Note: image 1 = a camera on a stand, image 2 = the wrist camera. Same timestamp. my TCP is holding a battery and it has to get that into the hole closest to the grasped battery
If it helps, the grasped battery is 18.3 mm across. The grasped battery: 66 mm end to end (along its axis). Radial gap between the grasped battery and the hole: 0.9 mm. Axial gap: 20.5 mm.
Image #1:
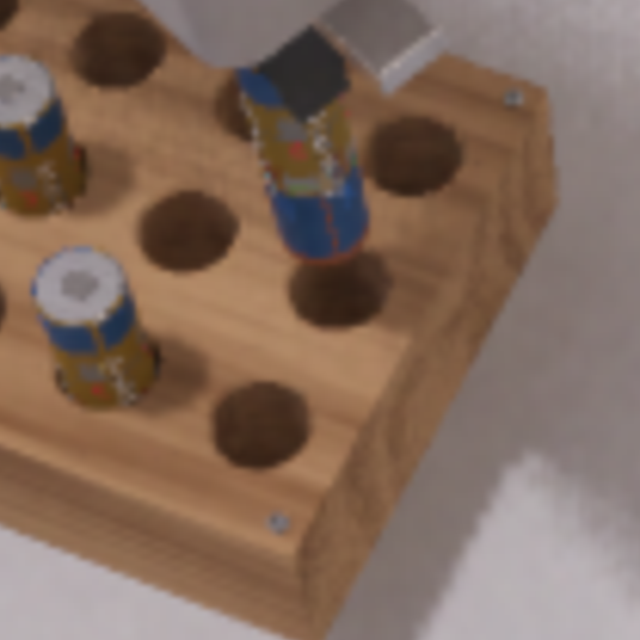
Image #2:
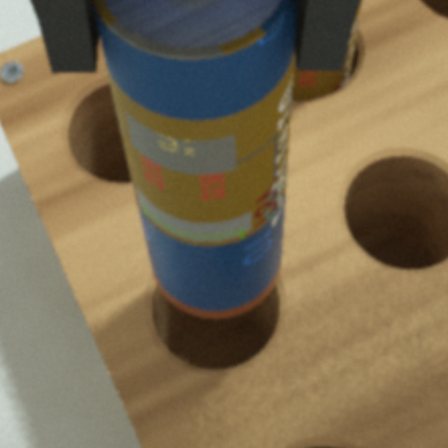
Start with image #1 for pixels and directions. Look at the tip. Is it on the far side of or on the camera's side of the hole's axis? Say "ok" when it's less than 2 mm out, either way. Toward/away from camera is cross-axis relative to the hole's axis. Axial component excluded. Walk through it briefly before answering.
Image #1: tip at (324, 227), hole at (338, 285)
Image #2: tip at (216, 255), hole at (215, 302)
Let g be the gap along the axis, d the offset away from image #1's camera, and s the offset to the right in image #1
s ≈ -0.2 mm
In image #1 it looks 11.6 mm out along the axis: 0.54 g + 0.84 d = 11.6
In image #2 it looks 6.4 mm out along the axis: 0.32 g - 0.5 d - 0.81 s = 6.4
Solving: g = 20.5 mm, d = 0.6 mm
Final answer: ok

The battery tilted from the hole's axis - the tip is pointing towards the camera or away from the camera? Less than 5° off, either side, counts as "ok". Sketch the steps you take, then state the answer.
If it were straight, the battery would be seen about 34° from end-on
It's seen about 33° from end-on
Its rear end leans 34 - 33 = 1° towards the camera, so its tip points away from the camera
Final answer: ok

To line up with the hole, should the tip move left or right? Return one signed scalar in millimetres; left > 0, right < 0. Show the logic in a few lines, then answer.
Tip at (324, 227), hole at (338, 285)
Gap along the axis ≈ 20.5 mm
Pushed straight in, it lands at (336, 282)
Its miss has a component of 1.2 px left
Scale that way ≈ 4.95 px/mm
Offset = 1.2 / 4.95 = 0.2 mm
Final answer: -0.2
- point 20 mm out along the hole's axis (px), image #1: (326, 231)
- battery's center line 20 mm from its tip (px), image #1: (310, 171)
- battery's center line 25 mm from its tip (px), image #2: (209, 175)
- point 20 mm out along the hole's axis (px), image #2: (211, 256)
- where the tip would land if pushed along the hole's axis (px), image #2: (219, 303)

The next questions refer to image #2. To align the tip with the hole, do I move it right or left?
left

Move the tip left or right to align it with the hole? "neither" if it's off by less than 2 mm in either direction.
neither
